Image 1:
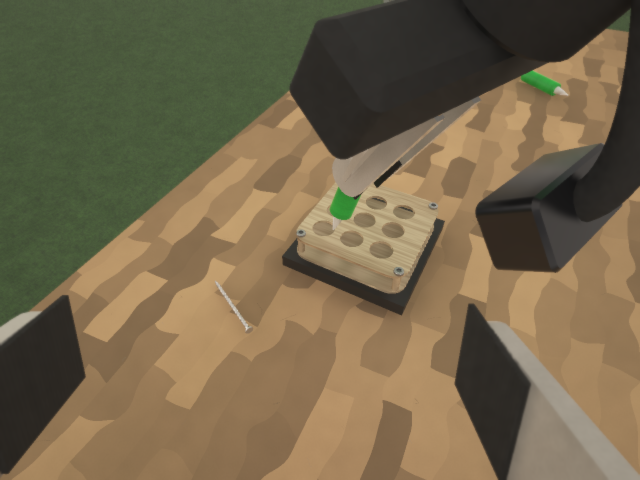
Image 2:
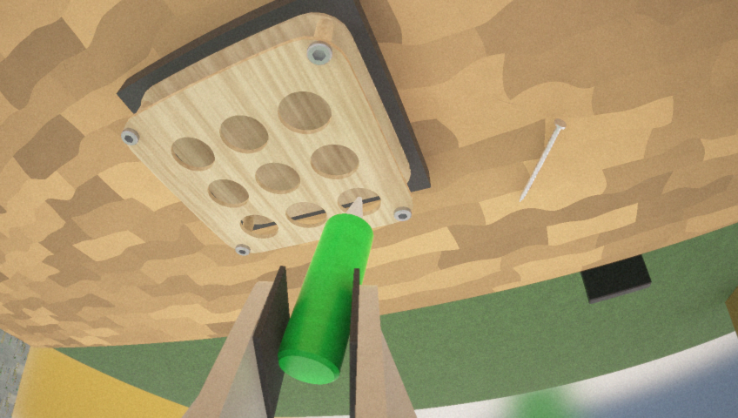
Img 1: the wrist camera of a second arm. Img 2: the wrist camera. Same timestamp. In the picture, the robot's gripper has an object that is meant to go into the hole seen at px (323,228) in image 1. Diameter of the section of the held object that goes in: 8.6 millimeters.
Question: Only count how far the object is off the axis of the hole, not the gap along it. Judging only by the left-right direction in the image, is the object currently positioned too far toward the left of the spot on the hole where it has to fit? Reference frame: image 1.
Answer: No
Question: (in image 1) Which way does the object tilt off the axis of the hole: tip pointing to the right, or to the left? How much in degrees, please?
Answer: 15° left
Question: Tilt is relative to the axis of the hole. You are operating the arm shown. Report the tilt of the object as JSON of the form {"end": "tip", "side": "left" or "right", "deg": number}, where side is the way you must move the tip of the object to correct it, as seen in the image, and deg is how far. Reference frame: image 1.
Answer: {"end": "tip", "side": "right", "deg": 15}
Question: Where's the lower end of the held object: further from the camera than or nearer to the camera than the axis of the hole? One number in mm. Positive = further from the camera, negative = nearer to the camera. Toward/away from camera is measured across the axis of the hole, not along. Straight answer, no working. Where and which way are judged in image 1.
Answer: -8
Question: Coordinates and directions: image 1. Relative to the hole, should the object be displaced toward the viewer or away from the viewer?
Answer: Away from the viewer
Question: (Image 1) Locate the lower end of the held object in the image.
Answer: (333, 229)
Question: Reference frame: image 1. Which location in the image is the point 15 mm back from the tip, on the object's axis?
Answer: (339, 213)
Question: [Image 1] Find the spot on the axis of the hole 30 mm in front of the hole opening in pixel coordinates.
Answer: (324, 194)
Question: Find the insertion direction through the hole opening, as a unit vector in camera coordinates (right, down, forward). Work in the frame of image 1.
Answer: [-0.01, 0.70, 0.71]
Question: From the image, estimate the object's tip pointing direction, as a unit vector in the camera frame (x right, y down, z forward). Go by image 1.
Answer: [-0.27, 0.65, 0.71]
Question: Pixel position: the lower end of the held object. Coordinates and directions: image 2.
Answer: (359, 198)
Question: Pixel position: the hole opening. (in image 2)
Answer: (359, 202)
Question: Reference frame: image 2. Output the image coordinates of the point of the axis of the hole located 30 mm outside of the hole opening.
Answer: (357, 275)
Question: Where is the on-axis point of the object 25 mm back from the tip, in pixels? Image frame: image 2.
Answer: (342, 252)
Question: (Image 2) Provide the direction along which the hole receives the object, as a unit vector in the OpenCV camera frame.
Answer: [0.00, -0.78, 0.63]
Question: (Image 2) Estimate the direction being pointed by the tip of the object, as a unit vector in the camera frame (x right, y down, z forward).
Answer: [0.17, -0.63, 0.76]
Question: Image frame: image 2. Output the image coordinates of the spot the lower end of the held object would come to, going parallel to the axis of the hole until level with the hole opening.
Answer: (359, 183)
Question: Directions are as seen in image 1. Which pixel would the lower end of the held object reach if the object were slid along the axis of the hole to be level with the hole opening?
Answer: (332, 236)
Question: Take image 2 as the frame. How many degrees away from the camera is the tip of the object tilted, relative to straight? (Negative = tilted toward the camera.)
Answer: 11°
